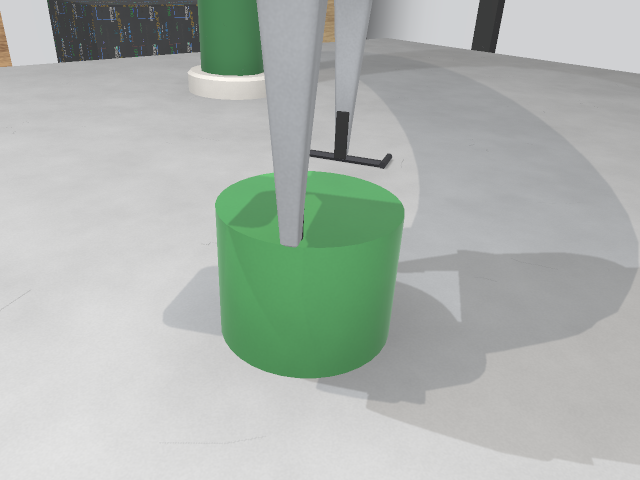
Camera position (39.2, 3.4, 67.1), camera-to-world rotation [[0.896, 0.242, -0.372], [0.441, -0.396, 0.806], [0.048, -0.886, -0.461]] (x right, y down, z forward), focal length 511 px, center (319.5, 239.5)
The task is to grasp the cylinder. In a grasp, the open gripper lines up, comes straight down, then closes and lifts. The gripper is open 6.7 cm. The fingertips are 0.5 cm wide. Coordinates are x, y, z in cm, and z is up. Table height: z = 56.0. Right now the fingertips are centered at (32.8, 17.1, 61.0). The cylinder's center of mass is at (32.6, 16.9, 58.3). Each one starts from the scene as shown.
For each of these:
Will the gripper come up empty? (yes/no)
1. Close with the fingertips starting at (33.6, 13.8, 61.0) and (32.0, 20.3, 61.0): yes
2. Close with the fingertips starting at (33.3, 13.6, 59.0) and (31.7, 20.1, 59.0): no
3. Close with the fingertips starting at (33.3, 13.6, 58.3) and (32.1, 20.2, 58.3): no
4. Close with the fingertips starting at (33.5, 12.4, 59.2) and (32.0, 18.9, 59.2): yes
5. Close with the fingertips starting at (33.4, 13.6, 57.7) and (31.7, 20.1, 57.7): no
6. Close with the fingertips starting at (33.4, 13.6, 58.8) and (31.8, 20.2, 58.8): no
